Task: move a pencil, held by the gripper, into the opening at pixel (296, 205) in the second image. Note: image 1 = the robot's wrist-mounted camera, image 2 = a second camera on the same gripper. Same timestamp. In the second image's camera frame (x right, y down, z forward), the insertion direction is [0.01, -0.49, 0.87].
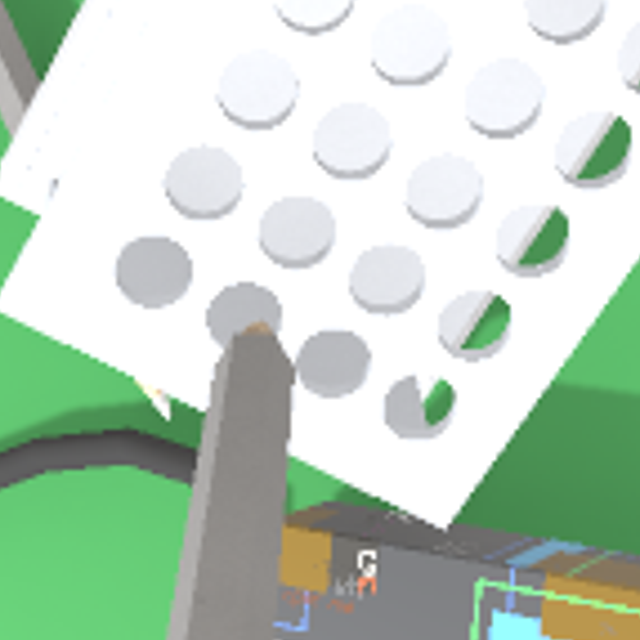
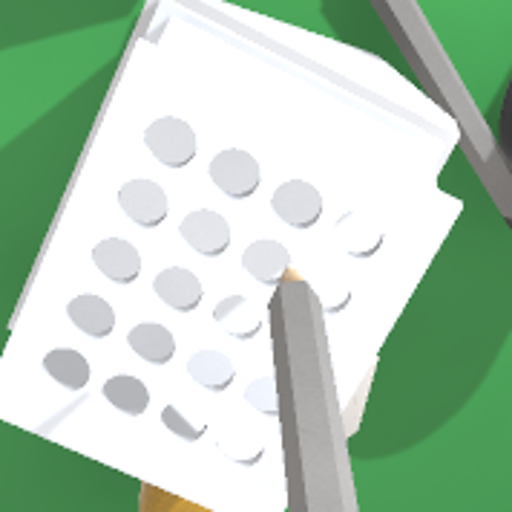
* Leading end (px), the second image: (289, 265)
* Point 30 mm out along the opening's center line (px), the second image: (293, 260)
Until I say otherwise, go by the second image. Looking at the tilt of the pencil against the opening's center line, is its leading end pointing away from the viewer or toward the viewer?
Toward
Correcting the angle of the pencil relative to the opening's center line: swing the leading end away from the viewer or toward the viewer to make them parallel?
Away
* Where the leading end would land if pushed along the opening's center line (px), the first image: (256, 271)
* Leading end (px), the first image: (260, 321)
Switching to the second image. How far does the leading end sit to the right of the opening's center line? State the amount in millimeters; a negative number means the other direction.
-0.8
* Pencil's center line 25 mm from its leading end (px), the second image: (297, 327)
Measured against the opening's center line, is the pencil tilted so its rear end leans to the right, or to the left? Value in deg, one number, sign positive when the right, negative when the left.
5
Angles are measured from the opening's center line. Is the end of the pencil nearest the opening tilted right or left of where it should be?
left
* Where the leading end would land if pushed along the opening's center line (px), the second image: (290, 236)
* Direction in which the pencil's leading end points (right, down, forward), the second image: [-0.07, -0.54, 0.84]
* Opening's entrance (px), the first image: (244, 318)
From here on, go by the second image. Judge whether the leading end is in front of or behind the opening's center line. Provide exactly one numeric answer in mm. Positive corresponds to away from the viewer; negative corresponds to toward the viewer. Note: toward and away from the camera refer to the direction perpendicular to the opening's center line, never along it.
6.7
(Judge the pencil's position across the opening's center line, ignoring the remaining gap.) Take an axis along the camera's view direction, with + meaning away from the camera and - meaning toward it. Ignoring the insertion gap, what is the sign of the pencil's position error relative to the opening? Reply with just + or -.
+
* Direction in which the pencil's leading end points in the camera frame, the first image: [0.08, -0.49, 0.87]
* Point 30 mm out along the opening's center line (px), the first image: (251, 421)
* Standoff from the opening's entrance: 15.6 mm
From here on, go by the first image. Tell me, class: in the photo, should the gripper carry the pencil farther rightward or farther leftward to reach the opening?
It should carry it farther leftward.
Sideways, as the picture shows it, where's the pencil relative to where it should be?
Too far right
